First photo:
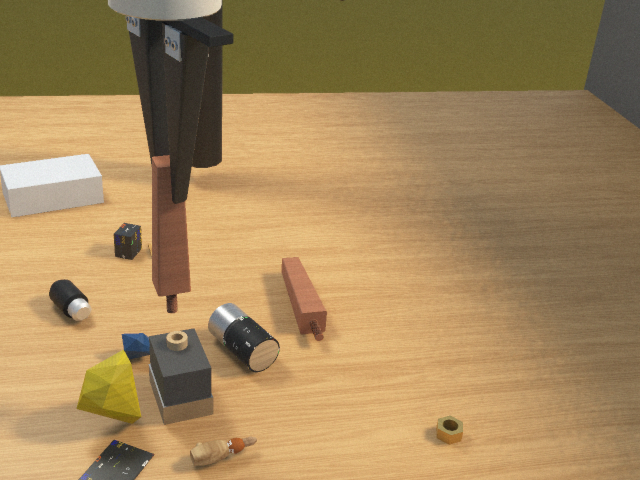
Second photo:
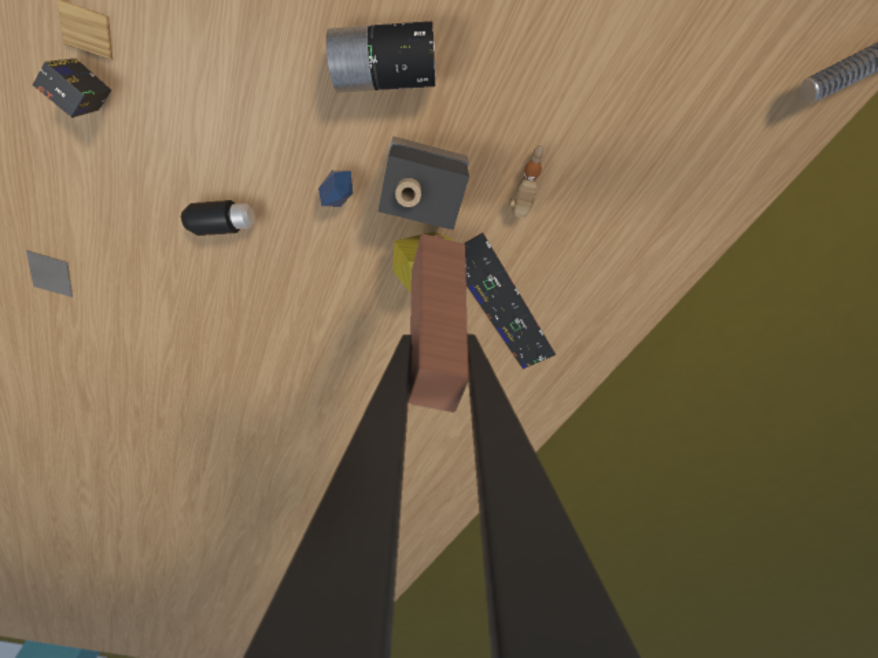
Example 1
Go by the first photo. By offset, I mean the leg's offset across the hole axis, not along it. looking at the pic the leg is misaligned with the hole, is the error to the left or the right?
to the left
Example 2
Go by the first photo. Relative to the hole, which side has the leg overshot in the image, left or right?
Left
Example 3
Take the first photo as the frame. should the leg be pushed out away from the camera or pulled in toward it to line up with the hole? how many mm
pushed out away from the camera, 22 mm
